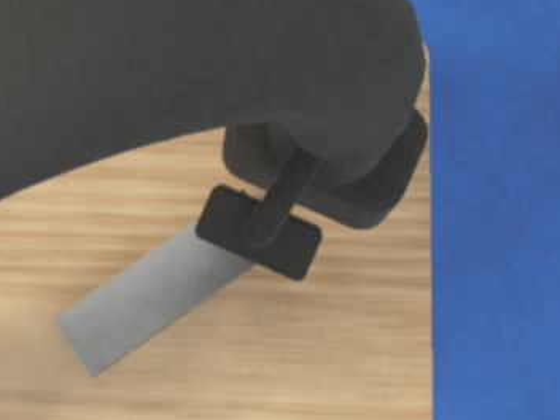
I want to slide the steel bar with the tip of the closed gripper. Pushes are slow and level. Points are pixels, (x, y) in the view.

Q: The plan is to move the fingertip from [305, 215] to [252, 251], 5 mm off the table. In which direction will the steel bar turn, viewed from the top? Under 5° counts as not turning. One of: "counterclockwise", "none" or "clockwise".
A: none
